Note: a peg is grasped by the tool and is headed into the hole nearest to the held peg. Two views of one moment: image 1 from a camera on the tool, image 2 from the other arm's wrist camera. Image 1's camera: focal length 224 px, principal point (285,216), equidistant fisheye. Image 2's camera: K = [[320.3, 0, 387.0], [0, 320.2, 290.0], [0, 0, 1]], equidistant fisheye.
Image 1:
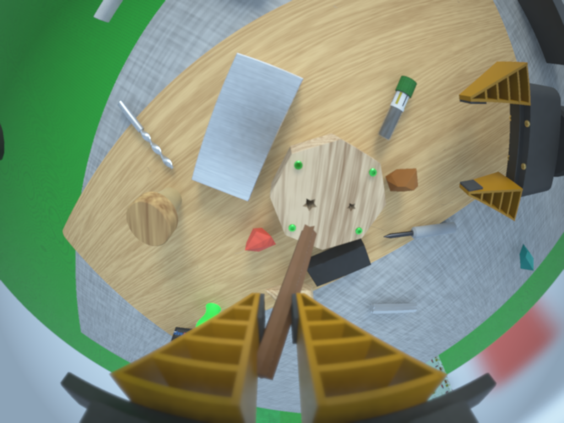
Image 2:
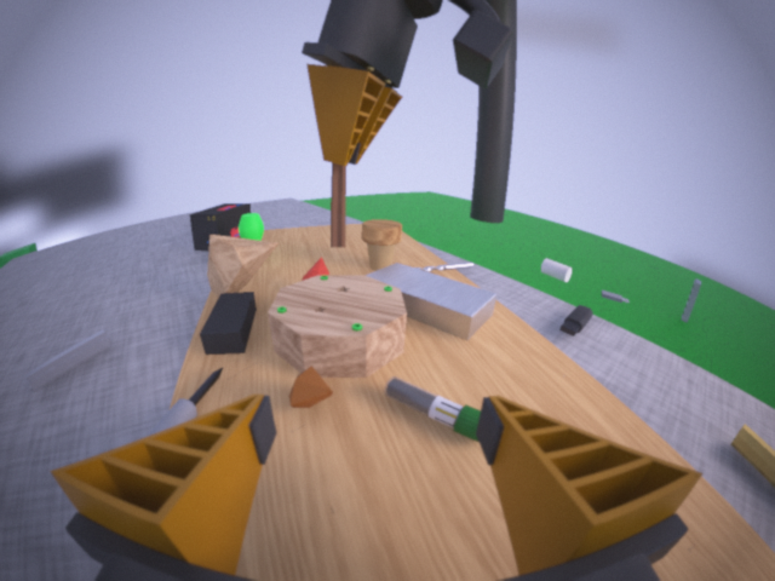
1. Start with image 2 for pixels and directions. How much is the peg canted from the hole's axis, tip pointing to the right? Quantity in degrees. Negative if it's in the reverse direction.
-1
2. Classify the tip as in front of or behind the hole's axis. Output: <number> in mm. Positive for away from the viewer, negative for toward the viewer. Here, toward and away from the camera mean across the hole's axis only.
4.4
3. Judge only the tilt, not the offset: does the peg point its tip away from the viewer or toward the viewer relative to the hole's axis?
toward
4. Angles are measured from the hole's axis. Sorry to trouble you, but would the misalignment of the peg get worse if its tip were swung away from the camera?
No
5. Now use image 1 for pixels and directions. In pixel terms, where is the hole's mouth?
(310,204)
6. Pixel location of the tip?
(309,230)
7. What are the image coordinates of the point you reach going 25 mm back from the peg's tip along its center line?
(299,260)
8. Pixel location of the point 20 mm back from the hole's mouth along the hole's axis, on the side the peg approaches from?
(313,219)
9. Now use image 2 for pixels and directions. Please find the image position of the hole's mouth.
(342,289)
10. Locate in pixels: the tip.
(337,247)
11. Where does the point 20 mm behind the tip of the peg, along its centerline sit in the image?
(337,214)
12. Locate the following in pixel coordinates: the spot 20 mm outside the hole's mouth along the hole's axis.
(342,258)
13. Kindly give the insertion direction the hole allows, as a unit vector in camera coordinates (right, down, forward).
[-0.04, 0.91, 0.42]
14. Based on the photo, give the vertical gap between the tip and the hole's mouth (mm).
25.7
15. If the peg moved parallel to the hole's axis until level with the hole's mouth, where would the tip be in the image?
(338,286)
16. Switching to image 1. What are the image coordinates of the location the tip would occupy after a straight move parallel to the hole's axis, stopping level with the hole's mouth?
(305,209)
